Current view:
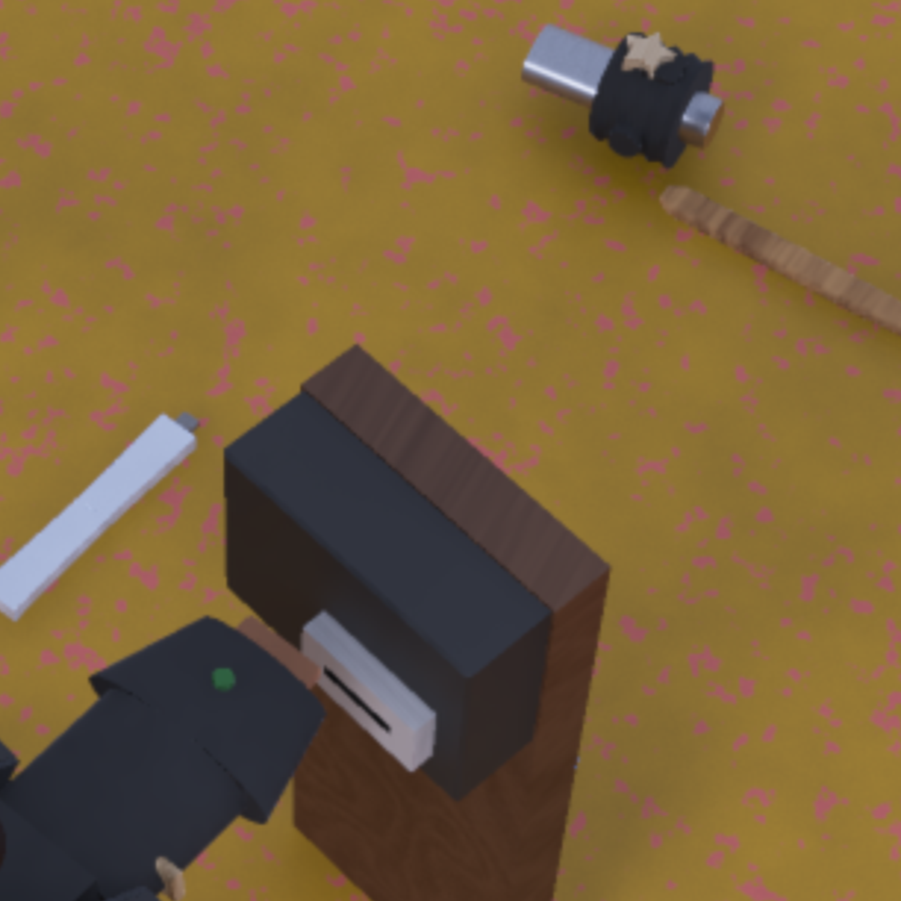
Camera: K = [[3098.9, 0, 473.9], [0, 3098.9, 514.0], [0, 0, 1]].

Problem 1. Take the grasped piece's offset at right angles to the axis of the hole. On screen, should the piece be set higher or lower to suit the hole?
lower
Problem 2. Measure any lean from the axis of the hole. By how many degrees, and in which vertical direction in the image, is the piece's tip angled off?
5° up
